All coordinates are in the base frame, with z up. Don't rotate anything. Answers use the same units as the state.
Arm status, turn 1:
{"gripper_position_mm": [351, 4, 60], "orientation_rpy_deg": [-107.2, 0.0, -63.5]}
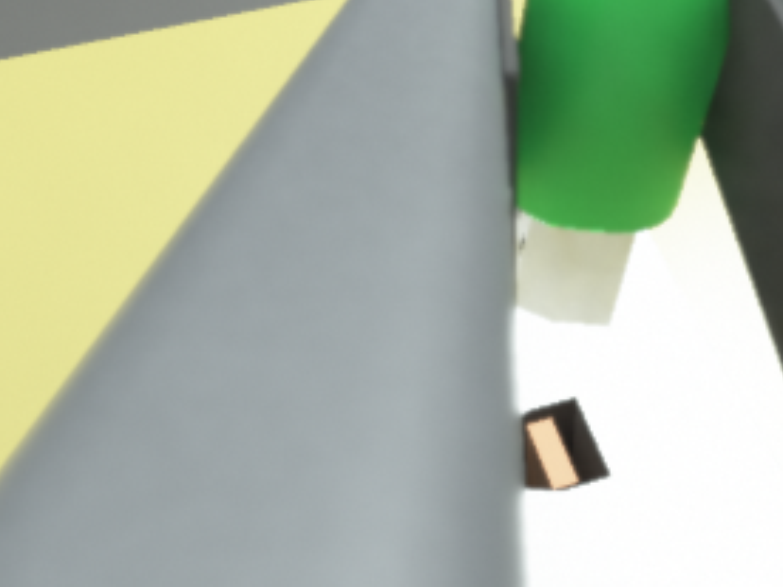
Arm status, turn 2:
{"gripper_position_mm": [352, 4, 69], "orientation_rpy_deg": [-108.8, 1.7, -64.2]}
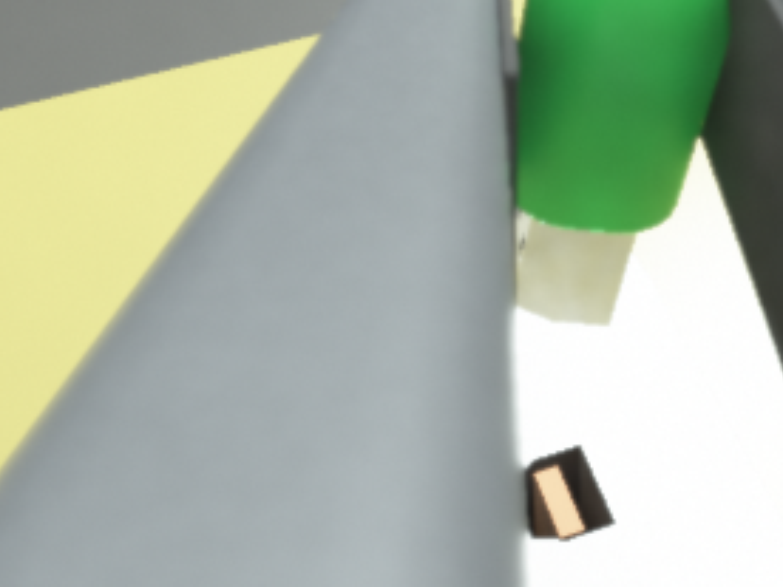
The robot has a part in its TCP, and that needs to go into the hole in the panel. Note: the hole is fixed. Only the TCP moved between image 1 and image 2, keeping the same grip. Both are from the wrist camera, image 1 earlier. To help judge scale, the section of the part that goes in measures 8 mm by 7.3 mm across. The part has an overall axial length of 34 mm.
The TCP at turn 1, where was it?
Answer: [351, 4, 60]
